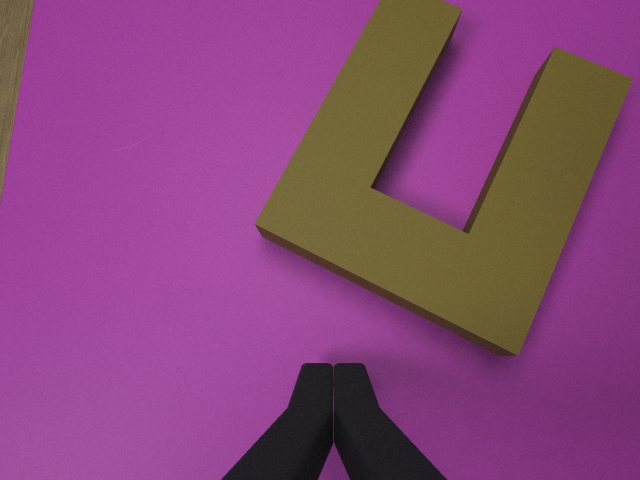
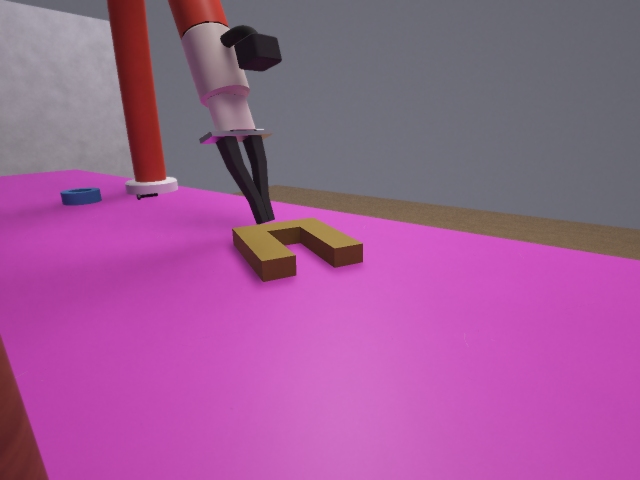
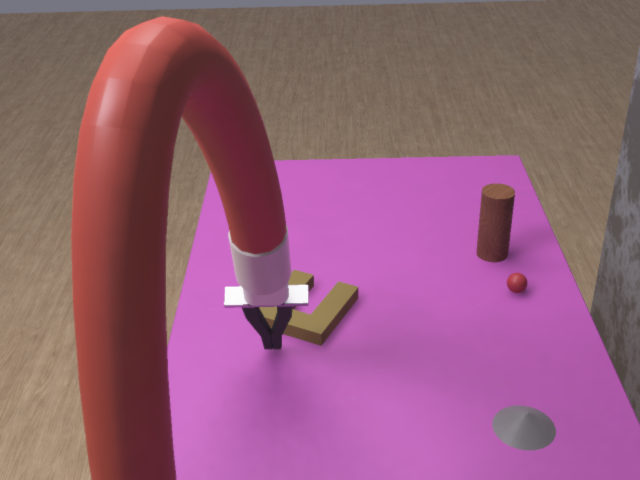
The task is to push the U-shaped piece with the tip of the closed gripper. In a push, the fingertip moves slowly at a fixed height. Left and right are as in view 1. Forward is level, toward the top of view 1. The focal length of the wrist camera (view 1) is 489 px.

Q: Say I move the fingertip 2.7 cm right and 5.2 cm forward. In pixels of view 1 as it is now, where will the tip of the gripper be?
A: (411, 221)

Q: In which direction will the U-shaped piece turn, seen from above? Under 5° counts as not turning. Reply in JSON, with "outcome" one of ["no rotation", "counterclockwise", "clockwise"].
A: {"outcome": "no rotation"}
